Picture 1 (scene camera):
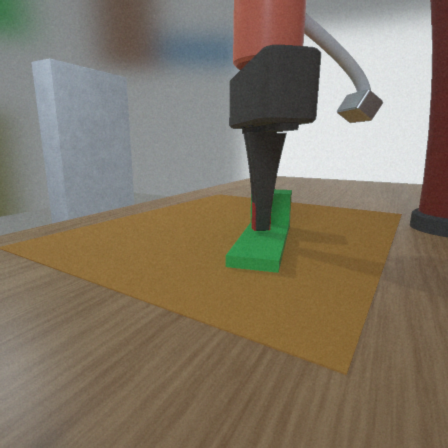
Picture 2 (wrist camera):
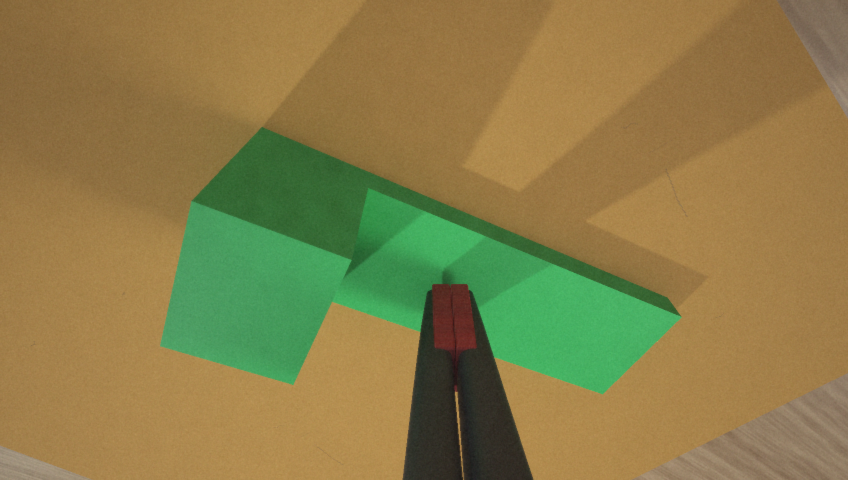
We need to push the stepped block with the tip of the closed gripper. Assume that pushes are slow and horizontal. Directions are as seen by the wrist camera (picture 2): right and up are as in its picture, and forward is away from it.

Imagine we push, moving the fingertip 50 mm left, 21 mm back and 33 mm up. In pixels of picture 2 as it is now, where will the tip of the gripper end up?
(283, 203)

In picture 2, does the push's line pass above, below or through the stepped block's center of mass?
Through it

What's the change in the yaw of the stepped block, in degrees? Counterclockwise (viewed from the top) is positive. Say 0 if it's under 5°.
0

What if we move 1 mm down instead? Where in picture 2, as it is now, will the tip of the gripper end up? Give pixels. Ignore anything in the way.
(448, 307)

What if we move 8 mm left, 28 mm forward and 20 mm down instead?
(424, 343)

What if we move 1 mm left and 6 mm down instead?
(445, 322)
